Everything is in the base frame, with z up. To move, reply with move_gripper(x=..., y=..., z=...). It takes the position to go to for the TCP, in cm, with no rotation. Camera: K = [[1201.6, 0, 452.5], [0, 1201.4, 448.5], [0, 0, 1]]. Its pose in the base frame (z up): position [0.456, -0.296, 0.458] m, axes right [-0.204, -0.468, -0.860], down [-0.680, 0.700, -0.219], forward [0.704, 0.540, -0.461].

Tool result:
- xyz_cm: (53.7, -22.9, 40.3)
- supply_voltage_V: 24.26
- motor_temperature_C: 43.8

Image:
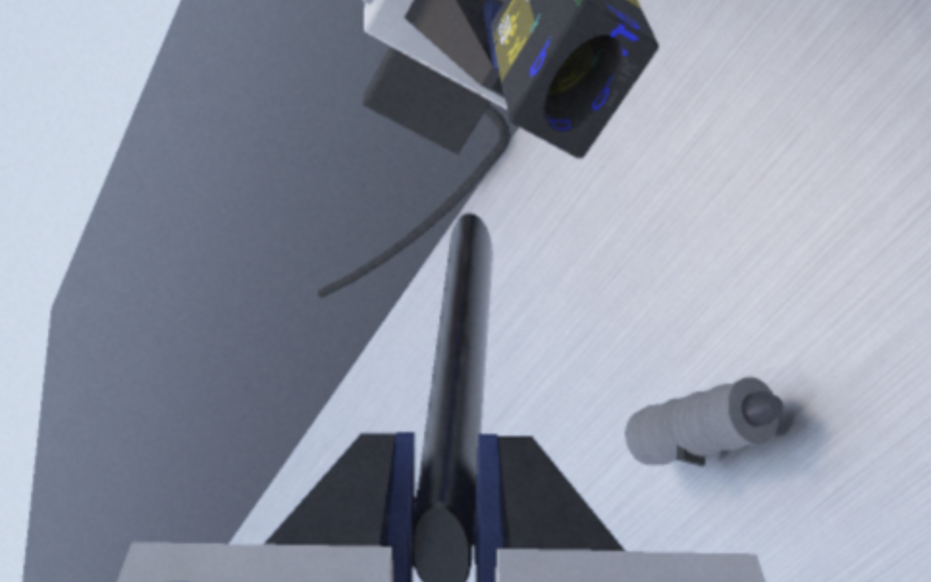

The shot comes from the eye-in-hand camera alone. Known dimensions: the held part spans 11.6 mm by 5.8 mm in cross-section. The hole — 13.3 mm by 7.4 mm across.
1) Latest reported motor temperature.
43.8 C

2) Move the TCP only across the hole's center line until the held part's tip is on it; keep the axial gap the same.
move_gripper(x=53.7, y=-25.5, z=40.2)
